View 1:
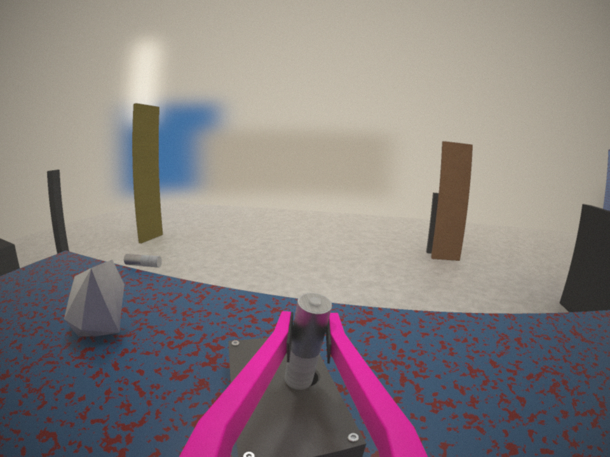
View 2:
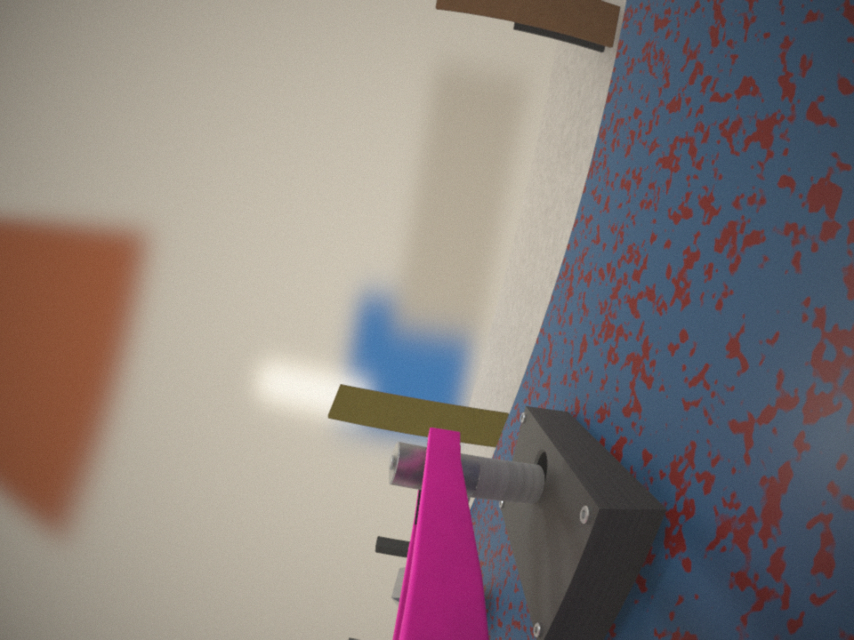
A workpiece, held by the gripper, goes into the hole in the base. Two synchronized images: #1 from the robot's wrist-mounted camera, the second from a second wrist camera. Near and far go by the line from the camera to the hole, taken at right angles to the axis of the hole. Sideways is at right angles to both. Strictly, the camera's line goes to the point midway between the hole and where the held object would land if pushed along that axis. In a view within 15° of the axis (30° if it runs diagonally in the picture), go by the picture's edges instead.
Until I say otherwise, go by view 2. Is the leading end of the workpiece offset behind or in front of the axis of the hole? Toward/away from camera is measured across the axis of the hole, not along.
in front
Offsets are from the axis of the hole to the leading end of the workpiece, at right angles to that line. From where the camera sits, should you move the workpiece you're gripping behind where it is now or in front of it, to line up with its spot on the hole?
Behind
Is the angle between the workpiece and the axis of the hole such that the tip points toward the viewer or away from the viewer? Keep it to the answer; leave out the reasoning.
away
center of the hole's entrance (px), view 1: (304, 376)
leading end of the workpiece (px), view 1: (298, 379)
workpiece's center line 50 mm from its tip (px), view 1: (310, 323)
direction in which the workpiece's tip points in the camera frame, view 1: [-0.16, 0.92, 0.36]
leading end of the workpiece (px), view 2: (534, 484)
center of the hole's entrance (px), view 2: (539, 471)
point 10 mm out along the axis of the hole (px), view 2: (518, 469)
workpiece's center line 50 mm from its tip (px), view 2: (428, 469)
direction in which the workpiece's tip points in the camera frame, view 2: [0.95, 0.25, 0.17]
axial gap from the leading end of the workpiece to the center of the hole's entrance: 1.7 mm
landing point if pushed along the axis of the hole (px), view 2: (538, 484)
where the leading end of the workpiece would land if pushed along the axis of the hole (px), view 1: (298, 380)
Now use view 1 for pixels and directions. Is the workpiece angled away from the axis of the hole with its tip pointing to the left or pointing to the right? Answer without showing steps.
left
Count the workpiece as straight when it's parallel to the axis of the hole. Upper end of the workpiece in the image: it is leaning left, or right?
right
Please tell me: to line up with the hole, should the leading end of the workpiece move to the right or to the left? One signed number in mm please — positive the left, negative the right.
-4.0
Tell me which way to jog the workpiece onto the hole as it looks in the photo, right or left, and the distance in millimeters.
Right, 4.0 millimeters
